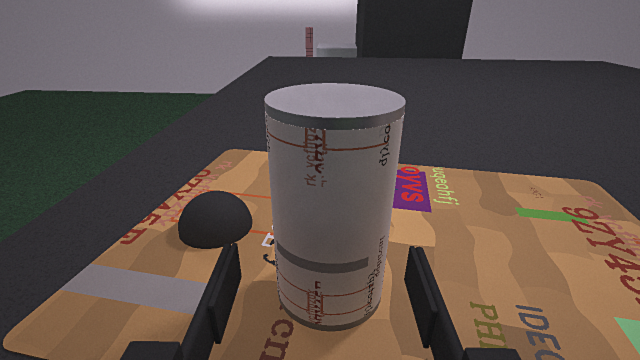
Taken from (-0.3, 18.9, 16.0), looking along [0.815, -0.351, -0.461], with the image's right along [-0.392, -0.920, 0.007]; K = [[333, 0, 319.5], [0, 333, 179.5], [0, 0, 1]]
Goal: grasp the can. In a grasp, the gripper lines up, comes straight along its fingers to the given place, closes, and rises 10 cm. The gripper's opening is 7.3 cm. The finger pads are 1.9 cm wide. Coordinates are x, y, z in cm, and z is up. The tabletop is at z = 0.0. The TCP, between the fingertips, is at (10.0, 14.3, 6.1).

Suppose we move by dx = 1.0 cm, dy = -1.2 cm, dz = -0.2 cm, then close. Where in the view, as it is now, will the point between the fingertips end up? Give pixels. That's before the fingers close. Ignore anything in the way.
(336, 245)

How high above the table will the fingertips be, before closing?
5.9 cm

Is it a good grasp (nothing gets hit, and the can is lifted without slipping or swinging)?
No.
